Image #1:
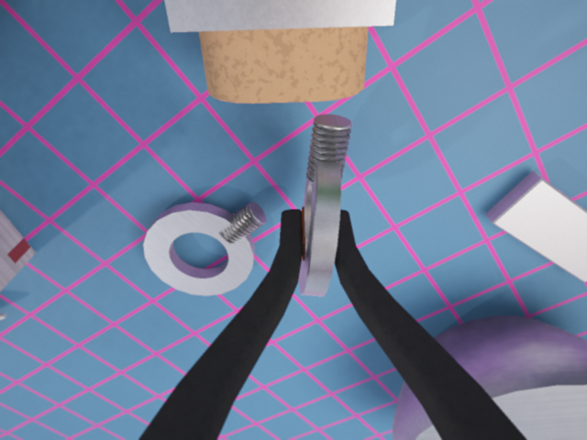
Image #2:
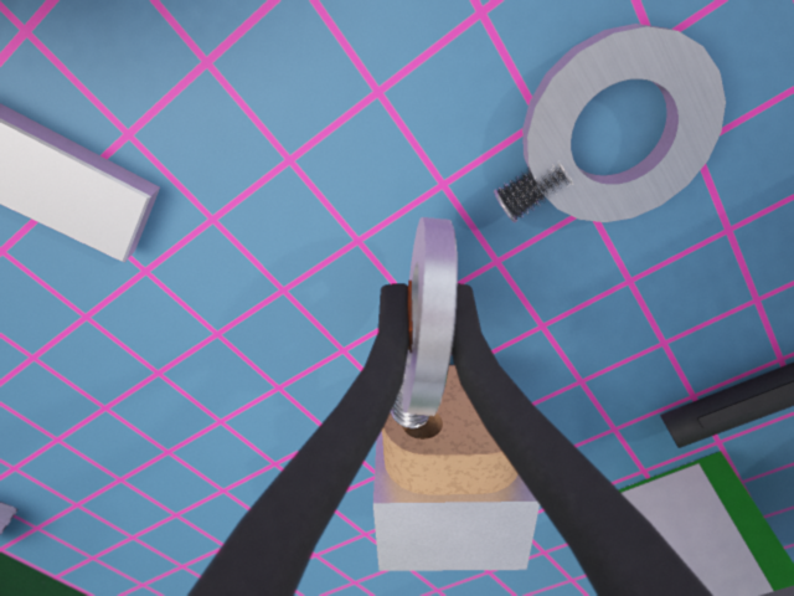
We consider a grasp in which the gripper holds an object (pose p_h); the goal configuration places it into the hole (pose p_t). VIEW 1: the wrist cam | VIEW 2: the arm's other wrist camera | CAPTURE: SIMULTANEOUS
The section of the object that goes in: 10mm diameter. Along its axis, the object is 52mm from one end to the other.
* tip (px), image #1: (333, 120)
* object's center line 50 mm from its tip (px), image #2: (438, 235)
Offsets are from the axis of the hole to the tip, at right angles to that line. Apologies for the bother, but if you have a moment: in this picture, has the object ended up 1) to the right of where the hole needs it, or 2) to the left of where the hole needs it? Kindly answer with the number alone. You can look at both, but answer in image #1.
1
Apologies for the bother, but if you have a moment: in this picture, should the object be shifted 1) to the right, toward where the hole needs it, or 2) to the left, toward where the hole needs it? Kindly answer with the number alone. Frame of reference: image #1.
2
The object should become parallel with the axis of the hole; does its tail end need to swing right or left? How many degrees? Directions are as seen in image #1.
right, 7°
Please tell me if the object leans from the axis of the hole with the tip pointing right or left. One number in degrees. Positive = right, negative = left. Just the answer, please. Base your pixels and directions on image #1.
7
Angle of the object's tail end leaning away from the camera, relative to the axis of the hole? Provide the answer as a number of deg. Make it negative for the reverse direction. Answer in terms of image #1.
-1
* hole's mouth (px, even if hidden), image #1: (319, 88)
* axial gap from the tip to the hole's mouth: 6.8 mm
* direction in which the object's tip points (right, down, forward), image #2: [-0.10, 0.83, 0.55]
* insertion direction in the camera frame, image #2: [0.03, 0.83, 0.55]
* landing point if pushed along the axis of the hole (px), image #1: (334, 91)
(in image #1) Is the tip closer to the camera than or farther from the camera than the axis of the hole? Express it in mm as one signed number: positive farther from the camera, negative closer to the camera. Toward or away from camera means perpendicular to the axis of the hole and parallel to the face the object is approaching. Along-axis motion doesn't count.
-2.8
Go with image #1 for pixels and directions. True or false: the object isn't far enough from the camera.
True
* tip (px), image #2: (410, 413)
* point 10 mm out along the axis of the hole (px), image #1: (319, 128)
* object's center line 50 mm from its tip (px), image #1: (308, 272)
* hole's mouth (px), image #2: (422, 423)
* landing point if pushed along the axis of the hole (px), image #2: (410, 432)
